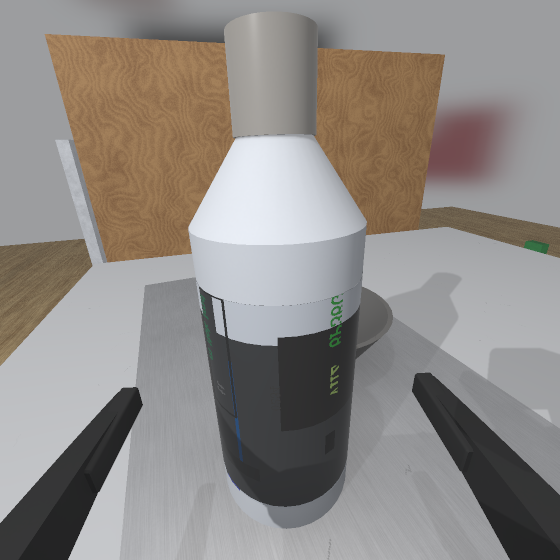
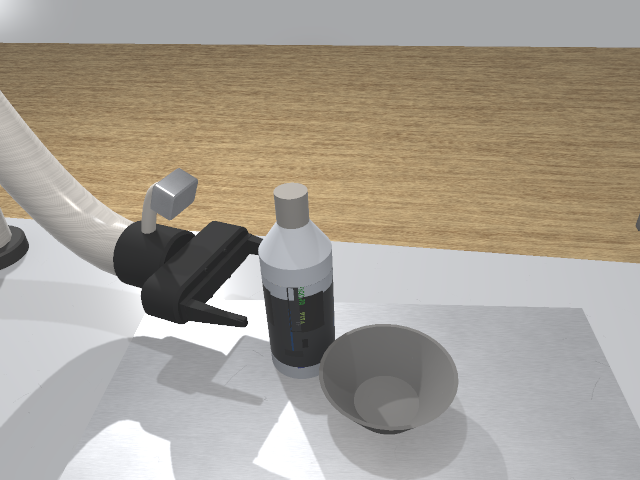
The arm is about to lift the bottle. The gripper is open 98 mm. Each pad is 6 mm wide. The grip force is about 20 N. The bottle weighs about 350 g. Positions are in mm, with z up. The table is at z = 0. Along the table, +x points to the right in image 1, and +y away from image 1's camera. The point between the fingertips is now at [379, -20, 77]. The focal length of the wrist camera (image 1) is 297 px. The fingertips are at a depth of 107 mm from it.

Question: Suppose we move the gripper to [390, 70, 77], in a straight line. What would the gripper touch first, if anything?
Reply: The bottle

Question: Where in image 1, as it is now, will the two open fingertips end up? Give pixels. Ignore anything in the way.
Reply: [218, 289] and [371, 282]

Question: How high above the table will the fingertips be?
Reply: 77 mm

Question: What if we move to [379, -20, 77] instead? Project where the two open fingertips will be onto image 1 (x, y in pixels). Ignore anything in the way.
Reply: [140, 397] and [413, 383]

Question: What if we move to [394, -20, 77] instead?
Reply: [181, 394] and [452, 381]

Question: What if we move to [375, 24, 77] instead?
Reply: [171, 329] and [368, 320]

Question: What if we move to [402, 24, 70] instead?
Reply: [226, 340] and [419, 331]
